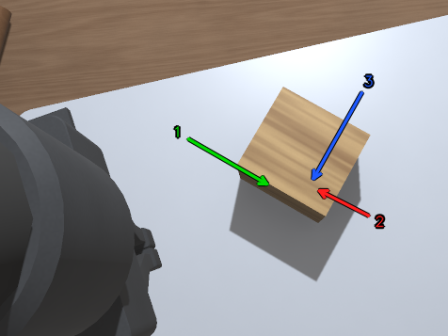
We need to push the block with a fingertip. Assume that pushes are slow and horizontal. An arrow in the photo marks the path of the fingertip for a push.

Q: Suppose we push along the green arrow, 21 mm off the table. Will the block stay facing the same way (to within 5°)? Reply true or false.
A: false
